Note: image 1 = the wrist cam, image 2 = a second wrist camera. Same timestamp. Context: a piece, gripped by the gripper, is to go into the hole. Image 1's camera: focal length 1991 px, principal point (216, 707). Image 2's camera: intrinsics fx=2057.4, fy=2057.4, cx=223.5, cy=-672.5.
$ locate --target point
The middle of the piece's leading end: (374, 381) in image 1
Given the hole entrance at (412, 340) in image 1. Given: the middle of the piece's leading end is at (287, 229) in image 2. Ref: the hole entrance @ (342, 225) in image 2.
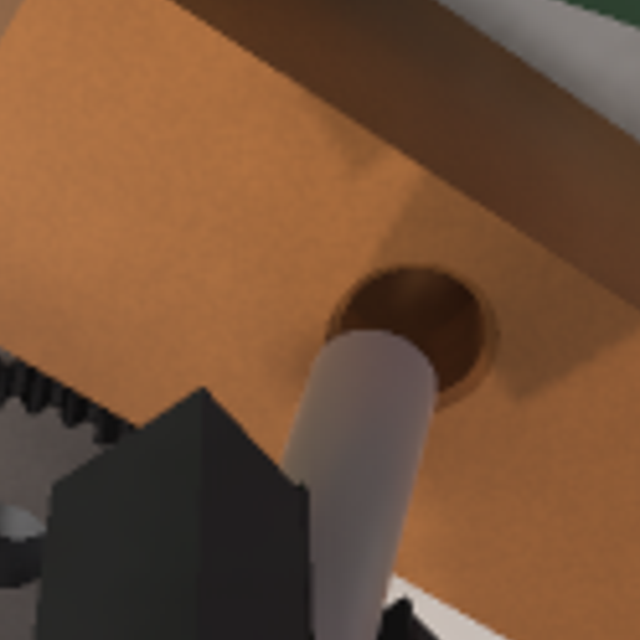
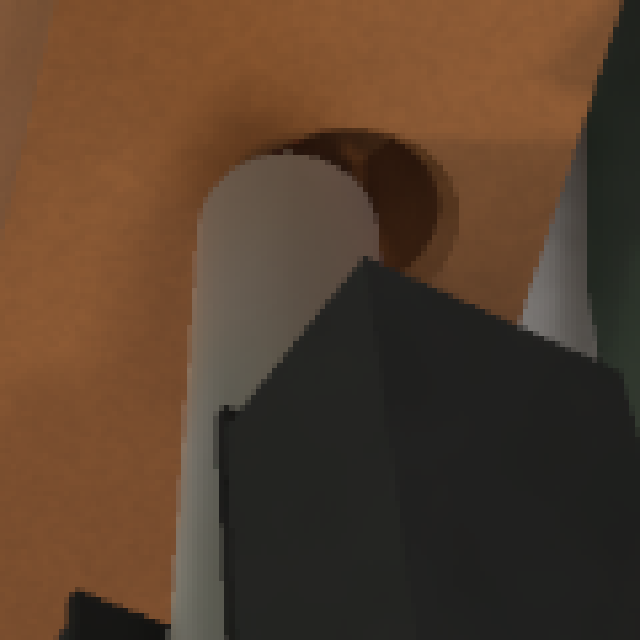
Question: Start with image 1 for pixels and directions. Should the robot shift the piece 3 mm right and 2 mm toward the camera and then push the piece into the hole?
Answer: No. Swing the piece's back end 10° right and 2° toward the camera, pivoting on its leading end. Then make that move, and push it straight in.
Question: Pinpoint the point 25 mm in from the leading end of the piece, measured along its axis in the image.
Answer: (320, 564)
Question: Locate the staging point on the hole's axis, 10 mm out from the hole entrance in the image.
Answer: (415, 403)
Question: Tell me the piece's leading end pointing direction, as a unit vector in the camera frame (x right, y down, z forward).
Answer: [0.22, -0.67, 0.71]
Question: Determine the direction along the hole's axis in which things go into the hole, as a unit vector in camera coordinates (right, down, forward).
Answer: [0.05, -0.64, 0.77]
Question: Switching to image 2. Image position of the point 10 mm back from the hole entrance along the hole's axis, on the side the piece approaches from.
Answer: (366, 352)
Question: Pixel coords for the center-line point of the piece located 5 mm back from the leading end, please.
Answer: (287, 281)
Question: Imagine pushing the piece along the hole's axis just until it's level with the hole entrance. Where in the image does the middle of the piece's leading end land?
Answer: (284, 203)
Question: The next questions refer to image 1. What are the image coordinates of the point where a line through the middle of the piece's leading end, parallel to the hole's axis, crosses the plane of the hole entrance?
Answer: (374, 368)
